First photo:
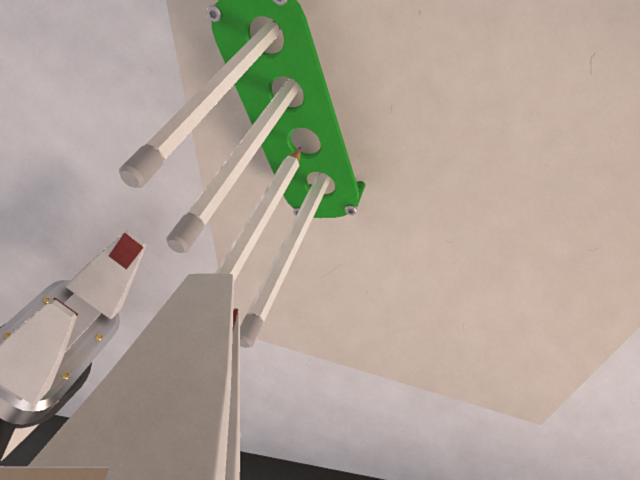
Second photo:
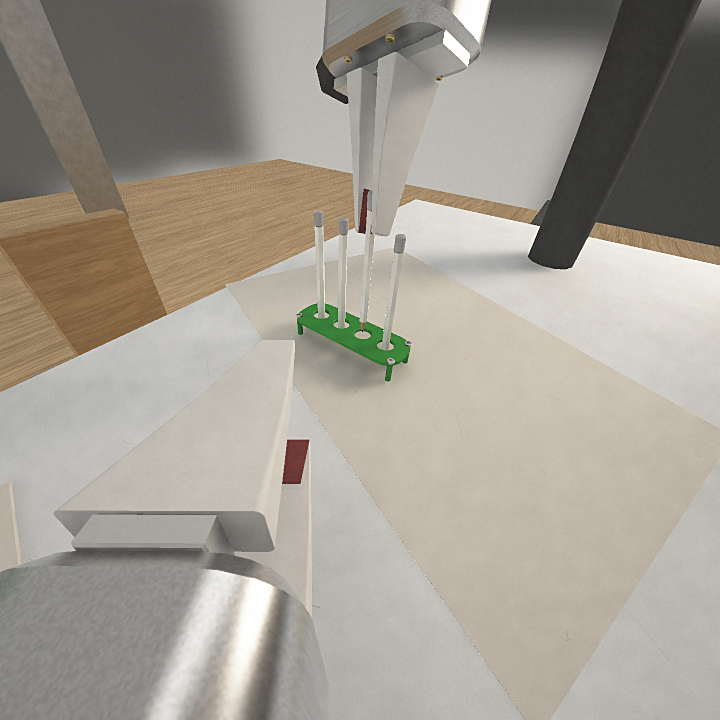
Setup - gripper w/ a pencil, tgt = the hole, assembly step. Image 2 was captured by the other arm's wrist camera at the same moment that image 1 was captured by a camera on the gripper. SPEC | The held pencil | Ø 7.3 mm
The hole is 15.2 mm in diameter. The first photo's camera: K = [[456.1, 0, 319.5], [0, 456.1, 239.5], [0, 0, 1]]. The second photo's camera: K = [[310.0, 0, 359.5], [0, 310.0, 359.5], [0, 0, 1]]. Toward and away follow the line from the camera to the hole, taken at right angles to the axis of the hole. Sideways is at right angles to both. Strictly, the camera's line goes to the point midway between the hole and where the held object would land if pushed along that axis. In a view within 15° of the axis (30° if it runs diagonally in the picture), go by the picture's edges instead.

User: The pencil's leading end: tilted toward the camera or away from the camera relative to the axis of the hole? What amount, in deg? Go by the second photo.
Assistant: 0.1 degrees away
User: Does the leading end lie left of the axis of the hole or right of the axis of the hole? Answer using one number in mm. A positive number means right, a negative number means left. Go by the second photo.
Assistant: -0.3
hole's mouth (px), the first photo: (304, 143)
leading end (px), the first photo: (300, 147)
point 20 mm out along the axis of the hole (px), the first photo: (289, 169)
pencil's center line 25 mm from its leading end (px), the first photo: (281, 180)
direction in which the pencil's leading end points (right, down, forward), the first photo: [0.30, -0.69, 0.66]
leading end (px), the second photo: (362, 331)
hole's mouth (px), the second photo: (362, 333)
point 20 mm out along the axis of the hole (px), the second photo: (364, 314)
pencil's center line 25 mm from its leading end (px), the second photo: (364, 307)
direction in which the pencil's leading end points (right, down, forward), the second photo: [-0.06, 0.75, 0.66]
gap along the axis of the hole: 2.3 mm
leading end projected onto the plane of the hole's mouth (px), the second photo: (362, 334)
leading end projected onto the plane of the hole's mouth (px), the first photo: (302, 144)
